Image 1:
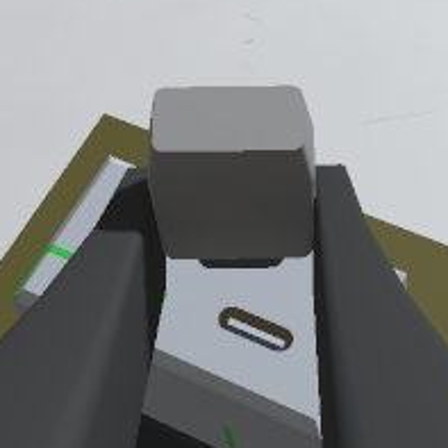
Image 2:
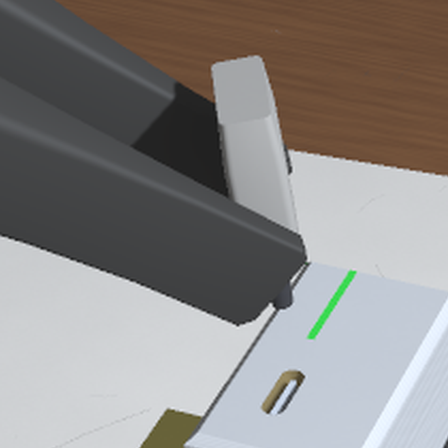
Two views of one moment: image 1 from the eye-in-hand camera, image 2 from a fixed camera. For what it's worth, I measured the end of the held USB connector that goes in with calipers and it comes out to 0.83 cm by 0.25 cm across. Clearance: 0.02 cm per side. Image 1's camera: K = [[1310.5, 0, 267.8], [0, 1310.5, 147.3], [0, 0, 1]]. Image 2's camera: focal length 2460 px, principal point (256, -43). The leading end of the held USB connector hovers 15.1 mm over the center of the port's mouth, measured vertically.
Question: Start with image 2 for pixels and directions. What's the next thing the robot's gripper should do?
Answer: Swing the held USB connector's top 8 deg to the right and 5 deg away from the viewer, pivoting on its tip. Roll it 27 deg clockwise, as seen from its top. Then slide it straight in.
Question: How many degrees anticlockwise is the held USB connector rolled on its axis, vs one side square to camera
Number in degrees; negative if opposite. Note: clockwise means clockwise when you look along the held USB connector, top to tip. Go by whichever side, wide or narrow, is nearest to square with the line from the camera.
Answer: -2
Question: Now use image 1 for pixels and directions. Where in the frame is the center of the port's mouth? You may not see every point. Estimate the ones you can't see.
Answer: (255, 328)
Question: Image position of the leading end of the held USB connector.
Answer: (241, 256)
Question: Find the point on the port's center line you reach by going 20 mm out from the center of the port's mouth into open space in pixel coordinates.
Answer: (233, 230)
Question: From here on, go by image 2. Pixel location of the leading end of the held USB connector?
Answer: (280, 286)
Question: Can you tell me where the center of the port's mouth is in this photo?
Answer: (283, 392)
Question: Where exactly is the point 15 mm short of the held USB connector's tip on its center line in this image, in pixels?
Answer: (259, 184)
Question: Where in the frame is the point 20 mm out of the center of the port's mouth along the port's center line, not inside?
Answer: (279, 250)
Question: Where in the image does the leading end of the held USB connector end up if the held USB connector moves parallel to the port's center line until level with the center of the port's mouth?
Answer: (283, 392)
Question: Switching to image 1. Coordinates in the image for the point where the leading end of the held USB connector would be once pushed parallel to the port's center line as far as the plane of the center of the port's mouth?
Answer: (256, 328)
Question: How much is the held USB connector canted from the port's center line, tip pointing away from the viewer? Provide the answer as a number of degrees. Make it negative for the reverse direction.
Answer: 9
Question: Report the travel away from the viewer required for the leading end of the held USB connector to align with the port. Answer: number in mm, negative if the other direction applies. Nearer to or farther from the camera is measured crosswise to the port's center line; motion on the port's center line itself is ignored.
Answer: 0.0
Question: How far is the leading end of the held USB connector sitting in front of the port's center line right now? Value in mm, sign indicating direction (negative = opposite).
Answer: 0.0
